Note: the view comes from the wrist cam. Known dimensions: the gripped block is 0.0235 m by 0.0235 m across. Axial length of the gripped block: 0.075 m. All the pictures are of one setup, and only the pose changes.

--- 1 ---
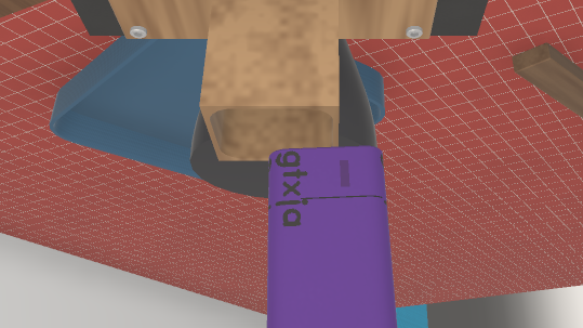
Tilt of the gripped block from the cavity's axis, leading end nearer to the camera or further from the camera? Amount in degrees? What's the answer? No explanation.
1° nearer
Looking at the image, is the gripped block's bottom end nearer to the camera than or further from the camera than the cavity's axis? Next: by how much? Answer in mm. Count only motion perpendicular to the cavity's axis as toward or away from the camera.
10.7 mm nearer
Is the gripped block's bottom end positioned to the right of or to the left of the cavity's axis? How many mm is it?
12.0 mm right
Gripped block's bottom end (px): [326, 167]

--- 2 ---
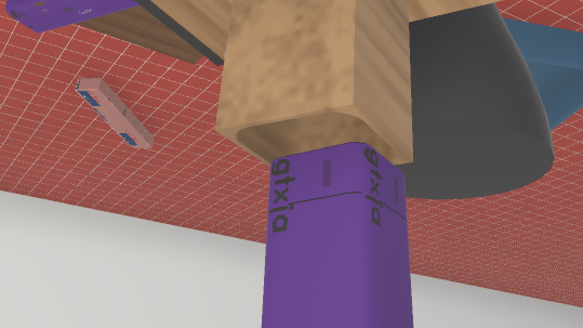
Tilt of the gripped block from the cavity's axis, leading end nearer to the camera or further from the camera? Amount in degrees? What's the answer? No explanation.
1° further
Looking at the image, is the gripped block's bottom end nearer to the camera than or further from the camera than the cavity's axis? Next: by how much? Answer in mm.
7.8 mm further
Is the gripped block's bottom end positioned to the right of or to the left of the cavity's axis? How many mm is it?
4.6 mm right
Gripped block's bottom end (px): [338, 168]

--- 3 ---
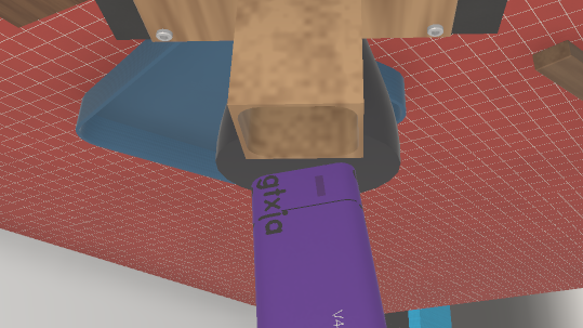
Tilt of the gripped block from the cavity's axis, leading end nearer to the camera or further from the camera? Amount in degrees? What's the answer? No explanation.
19° further
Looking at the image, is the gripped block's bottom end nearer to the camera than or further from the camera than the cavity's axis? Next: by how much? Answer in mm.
0.7 mm further
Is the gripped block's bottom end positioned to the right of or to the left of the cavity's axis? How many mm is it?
2.3 mm right
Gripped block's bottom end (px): [308, 201]
